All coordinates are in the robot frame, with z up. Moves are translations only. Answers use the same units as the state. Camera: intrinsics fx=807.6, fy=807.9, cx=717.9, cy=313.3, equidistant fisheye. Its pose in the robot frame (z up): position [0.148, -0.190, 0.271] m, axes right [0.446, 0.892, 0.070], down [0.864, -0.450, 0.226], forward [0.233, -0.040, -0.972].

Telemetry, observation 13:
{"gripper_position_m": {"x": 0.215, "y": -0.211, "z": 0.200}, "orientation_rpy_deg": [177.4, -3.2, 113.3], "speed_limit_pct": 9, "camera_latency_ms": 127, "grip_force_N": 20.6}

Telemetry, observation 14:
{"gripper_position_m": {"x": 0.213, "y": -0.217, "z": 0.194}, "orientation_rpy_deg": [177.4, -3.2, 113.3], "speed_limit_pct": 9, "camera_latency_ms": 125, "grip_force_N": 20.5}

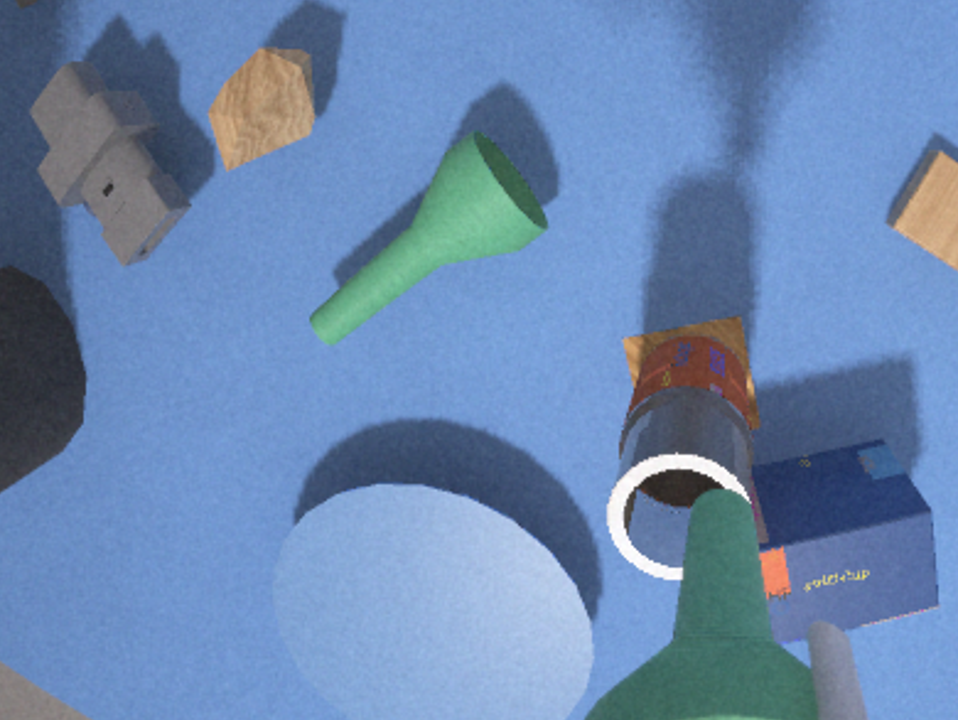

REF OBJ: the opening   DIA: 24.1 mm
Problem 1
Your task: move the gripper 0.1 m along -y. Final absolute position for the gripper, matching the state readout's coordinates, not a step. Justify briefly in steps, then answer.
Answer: Now at {"x": 0.213, "y": -0.217, "z": 0.194}
Move by {"x": 0.000, "y": -0.100, "z": 0.000}
x: 0.213 + 0.000 = 0.213
y: -0.217 - 0.100 = -0.317
z: 0.194 + 0.000 = 0.194
Answer: {"x": 0.213, "y": -0.317, "z": 0.194}

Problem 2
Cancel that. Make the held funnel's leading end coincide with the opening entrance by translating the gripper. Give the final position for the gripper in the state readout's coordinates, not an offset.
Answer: {"x": 0.218, "y": -0.228, "z": 0.177}

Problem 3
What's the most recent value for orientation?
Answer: [177.4, -3.2, 113.3]
